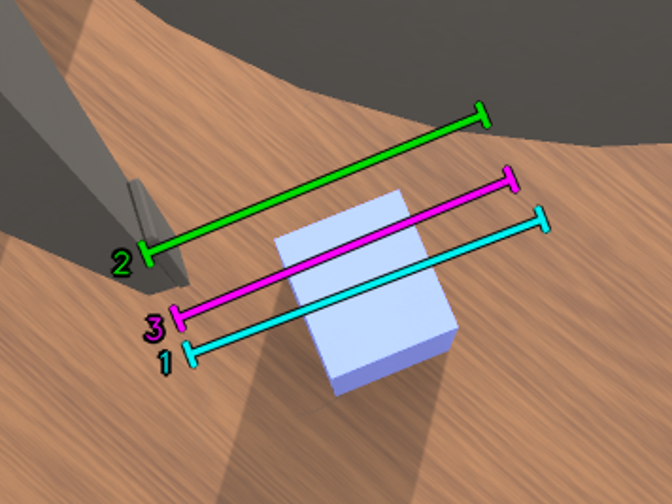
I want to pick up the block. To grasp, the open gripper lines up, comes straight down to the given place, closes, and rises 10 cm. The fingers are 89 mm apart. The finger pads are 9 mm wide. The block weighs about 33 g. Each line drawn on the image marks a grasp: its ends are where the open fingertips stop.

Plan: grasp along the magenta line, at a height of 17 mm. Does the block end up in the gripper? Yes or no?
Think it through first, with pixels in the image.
Open fingertips: [177, 318] and [511, 179]
Way in: clear.
The fingers overlap it by 17 mm from their tips.
Width at the pads: 31 mm
Once gripped, the pads press on it head-on.
Weight: about 33 g
Center of mass: [365, 297], 15 mm horizontally from the middle of where it's gripped
The pads can hold that.
Answer: Yes
